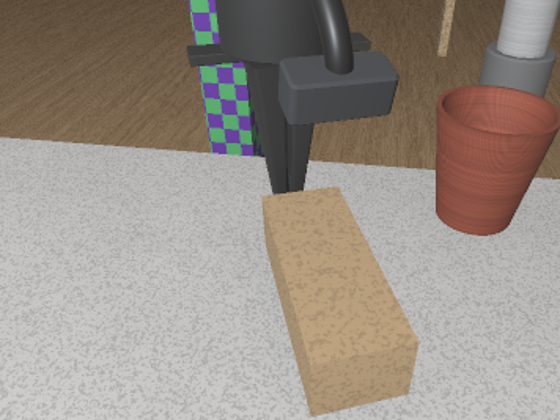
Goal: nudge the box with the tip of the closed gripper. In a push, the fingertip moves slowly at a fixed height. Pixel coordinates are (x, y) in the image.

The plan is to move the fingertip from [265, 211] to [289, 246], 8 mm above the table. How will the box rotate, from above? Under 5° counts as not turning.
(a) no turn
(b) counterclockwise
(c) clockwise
a
